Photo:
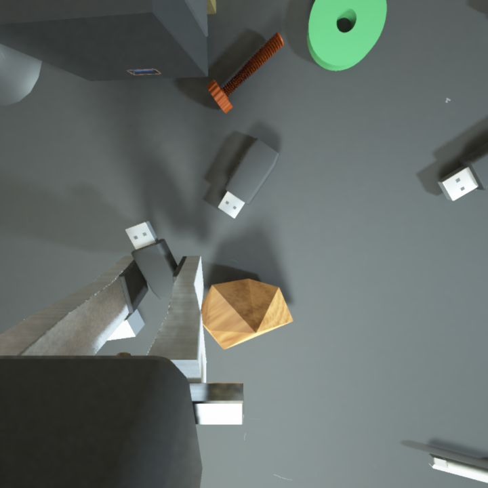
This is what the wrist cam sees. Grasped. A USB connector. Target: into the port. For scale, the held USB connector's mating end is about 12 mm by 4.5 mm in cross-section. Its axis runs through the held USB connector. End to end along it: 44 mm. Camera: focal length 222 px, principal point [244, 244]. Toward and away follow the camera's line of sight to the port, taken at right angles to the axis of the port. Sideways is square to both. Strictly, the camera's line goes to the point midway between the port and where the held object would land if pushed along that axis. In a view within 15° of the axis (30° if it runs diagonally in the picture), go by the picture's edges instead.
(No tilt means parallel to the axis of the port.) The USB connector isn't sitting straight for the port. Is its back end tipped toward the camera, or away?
Toward
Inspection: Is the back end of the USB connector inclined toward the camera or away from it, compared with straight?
The back end is inclined 11.0° toward the camera.
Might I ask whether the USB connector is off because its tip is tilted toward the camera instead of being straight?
No
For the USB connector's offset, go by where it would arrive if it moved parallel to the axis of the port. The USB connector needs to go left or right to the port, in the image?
Right
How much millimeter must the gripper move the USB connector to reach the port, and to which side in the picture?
13 mm to the right
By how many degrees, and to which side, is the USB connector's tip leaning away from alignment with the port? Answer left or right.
17.6 degrees, left
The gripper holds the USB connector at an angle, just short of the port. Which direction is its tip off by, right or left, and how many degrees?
Left, 17.6 degrees
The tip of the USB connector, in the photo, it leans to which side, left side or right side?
left
